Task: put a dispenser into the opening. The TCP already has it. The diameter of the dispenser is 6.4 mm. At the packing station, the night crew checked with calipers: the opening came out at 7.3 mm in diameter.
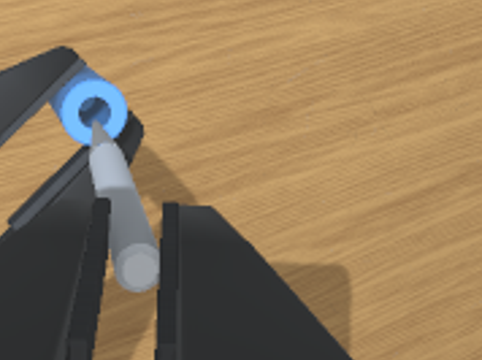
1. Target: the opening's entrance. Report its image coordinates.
(94, 112)

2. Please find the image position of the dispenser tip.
(95, 123)

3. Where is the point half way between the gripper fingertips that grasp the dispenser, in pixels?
(135, 229)

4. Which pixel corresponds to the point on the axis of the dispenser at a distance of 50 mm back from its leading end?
(114, 184)

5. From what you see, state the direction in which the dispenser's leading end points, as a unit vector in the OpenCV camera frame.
[-0.18, -0.07, 0.98]

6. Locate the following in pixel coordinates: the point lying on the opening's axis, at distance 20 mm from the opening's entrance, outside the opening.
(105, 124)

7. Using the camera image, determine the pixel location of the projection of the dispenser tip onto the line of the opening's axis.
(97, 115)

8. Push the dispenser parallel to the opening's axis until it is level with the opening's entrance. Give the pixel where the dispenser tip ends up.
(93, 120)

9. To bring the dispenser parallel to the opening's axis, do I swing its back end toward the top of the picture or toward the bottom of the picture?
Up

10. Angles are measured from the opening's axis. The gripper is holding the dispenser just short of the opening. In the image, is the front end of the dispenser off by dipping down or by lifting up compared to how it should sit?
up

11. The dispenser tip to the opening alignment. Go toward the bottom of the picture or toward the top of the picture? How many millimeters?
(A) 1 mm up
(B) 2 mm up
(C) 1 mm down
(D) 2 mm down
B

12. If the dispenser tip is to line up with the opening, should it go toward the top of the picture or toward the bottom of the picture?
Up

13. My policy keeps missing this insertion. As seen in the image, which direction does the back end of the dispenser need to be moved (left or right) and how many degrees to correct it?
Right, 3 degrees
